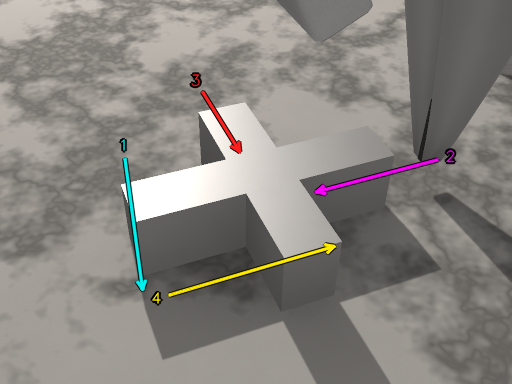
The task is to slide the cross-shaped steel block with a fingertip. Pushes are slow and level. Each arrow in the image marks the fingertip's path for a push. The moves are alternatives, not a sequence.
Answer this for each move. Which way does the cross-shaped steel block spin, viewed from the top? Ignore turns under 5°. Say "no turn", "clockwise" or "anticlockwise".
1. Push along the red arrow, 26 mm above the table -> no turn
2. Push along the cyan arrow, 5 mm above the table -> anticlockwise
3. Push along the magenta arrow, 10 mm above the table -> no turn
